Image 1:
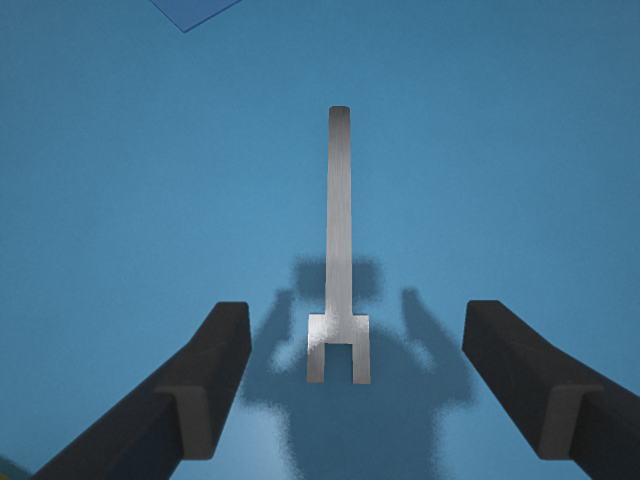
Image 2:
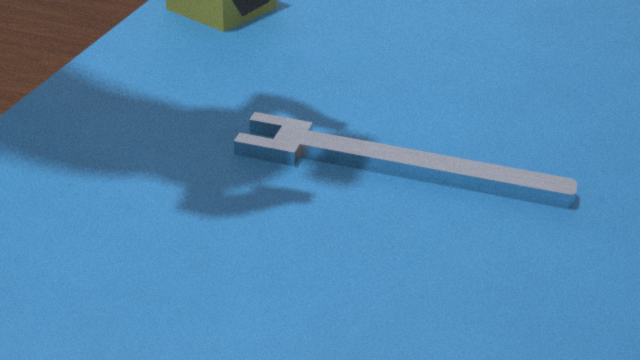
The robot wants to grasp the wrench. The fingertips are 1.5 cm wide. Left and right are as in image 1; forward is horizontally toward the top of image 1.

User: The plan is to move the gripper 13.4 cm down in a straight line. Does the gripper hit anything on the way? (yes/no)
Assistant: yes
